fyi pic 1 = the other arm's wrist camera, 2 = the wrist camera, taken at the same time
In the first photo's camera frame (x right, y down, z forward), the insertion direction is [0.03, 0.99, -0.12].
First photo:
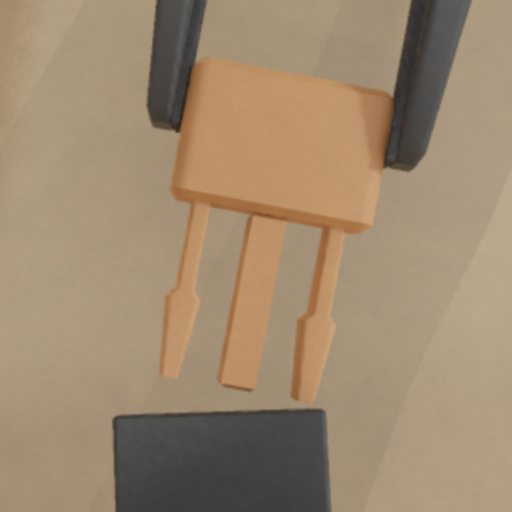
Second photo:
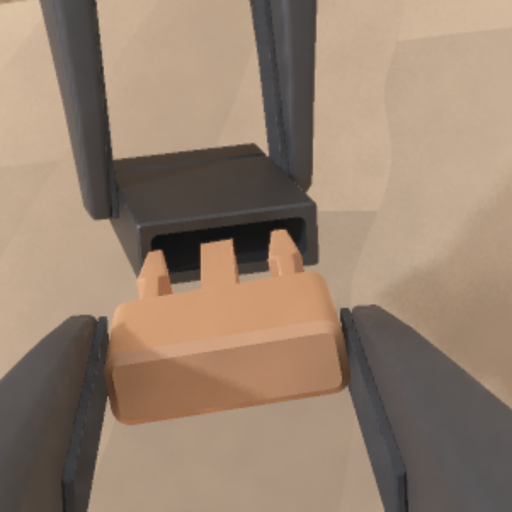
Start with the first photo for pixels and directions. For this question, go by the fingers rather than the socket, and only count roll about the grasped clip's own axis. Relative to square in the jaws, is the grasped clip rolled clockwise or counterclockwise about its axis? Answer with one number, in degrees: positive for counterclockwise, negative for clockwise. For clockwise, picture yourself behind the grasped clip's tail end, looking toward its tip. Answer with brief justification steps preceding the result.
Across its tip, its midline runs from x=159, y=373 to x=309, y=402
Square in the fingers, that would run from x=159, y=373 to x=311, y=403
So it's rolled about 8° counterclockwise
Answer: 8

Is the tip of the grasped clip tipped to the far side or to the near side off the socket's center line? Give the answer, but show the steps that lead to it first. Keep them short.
If it were straight, the grasped clip would be seen about 90° from end-on
It's seen about 86° from end-on
Its tail end leans 90 - 86 = 4° to the near side, so its tip points to the far side
Answer: far side

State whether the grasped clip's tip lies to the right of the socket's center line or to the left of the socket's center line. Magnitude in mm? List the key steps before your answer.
Tip at x=234, y=388, socket at x=218, y=411
Gap along the axis ≈ 2.9 mm
Pushed straight in, it lands at x=235, y=411
Its miss has a component of 17.8 px right
Scale that way ≈ 8.03 px/mm
Offset = 17.8 / 8.03 = 2.2 mm
Answer: right, 2.2 mm

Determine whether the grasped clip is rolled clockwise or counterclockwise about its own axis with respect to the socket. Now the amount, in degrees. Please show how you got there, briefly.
Across its tip, its midline runs from x=159, y=373 to x=309, y=402
Matched to the socket, that would run from x=159, y=373 to x=311, y=403
So it's rolled about 7° counterclockwise
Answer: counterclockwise, 7°

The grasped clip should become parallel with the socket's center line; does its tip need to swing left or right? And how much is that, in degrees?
right, 13°

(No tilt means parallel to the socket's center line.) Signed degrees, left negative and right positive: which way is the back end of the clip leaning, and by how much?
+13°

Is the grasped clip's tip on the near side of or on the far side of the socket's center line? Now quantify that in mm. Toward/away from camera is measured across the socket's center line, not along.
far side, 0.5 mm
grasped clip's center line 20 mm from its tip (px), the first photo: x=264, y=232
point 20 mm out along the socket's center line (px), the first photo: x=211, y=253
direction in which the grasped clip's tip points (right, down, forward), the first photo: [-0.19, 0.98, -0.02]
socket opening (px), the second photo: x=229, y=245
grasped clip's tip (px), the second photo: x=219, y=258
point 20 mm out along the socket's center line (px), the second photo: x=271, y=303
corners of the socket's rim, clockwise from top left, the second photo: x=150, y=235, x=305, y=215, x=307, y=255, x=152, y=275
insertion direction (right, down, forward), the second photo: [-0.16, -0.16, 0.97]
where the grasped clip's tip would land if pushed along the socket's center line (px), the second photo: x=214, y=250

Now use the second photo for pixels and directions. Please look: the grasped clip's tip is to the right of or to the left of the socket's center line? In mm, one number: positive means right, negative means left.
-2.2

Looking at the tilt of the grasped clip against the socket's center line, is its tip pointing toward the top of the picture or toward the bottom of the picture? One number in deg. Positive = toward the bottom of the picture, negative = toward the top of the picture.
4
